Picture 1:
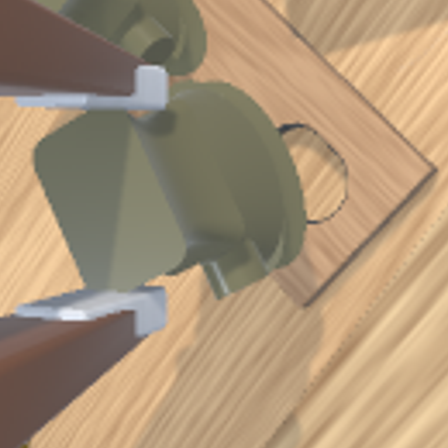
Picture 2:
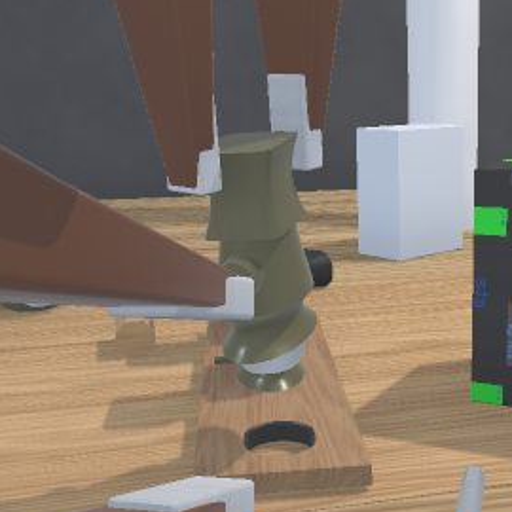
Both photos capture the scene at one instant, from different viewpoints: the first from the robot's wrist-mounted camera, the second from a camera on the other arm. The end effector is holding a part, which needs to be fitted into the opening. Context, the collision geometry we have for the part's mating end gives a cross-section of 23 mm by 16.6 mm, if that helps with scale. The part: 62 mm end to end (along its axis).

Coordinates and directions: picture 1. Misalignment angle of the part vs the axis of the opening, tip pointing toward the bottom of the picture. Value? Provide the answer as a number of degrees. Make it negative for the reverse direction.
-7

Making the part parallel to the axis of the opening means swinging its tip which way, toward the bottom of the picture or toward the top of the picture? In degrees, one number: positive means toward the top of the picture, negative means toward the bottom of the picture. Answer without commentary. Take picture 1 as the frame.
-7

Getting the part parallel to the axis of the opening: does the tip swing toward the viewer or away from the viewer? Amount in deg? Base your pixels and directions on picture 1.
toward, 1 deg

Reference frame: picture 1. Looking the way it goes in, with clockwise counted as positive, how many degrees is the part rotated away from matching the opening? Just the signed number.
+21

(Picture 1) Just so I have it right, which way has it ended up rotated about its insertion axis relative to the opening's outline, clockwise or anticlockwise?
Clockwise

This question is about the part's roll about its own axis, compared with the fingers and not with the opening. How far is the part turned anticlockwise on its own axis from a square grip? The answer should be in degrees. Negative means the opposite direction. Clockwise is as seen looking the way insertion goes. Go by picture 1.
26

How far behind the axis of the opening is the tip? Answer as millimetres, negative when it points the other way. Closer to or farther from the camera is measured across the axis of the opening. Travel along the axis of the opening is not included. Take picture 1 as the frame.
0
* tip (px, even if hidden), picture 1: [258, 170]
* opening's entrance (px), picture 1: [300, 173]
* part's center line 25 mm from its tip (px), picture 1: [208, 180]
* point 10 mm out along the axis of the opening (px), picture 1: [285, 171]
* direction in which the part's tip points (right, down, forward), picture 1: [0.39, -0.05, 0.92]
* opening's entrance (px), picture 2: [279, 437]
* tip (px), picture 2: [274, 358]
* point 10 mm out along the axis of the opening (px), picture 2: [278, 405]
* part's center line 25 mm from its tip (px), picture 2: [264, 276]
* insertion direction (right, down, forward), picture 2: [0.02, 0.96, 0.28]
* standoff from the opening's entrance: 25 mm
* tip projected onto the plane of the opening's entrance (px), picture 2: [278, 437]
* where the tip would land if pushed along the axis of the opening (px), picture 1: [300, 174]
